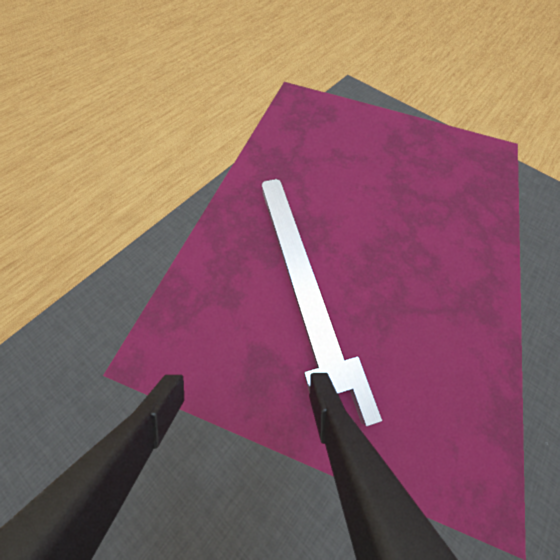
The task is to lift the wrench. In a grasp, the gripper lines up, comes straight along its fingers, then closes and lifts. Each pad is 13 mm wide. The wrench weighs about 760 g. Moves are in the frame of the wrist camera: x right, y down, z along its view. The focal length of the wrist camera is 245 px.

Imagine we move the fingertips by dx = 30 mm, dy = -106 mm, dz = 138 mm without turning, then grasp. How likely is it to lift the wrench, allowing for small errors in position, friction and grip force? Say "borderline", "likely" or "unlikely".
unlikely

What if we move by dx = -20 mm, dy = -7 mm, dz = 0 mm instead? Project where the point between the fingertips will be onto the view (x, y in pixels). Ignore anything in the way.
(209, 374)

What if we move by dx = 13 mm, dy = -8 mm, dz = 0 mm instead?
(272, 371)
